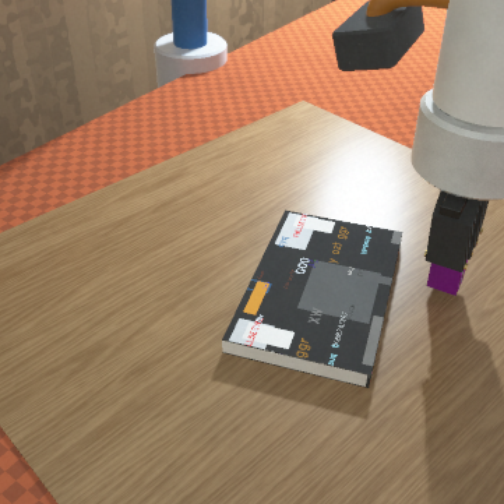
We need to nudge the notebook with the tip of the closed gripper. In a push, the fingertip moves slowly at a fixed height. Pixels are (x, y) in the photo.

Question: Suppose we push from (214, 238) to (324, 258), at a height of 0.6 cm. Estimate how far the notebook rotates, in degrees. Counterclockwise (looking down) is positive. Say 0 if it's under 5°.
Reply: -27
